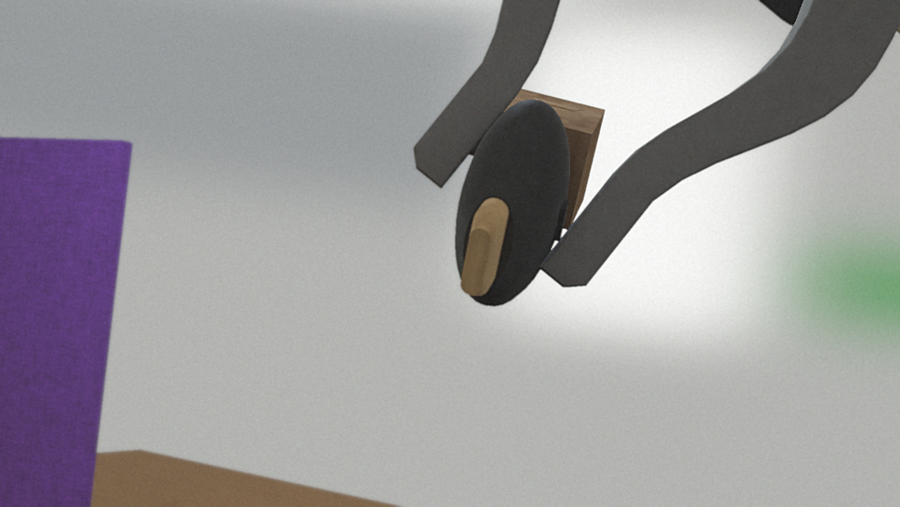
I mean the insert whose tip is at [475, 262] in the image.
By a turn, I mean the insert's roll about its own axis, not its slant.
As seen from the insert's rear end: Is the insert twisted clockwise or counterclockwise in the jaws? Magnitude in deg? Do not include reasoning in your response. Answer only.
clockwise, 26.1 degrees
